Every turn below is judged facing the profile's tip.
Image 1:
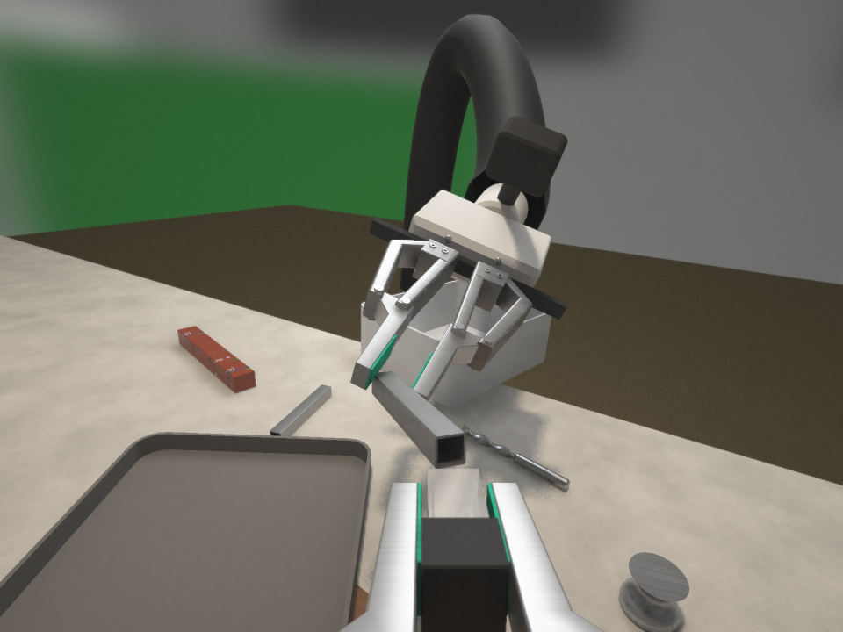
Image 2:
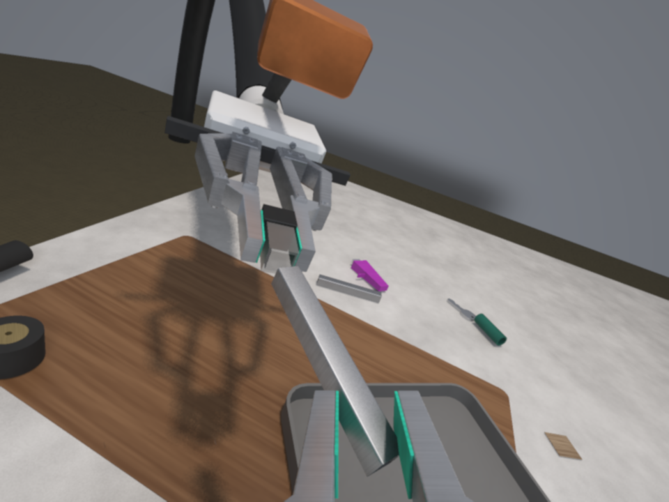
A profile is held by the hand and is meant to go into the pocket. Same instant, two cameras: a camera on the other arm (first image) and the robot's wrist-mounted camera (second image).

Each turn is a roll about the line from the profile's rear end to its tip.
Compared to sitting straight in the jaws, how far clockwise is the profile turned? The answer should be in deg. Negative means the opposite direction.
-27.4

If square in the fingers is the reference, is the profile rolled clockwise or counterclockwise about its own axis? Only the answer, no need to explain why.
counterclockwise

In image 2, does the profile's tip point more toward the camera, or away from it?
away
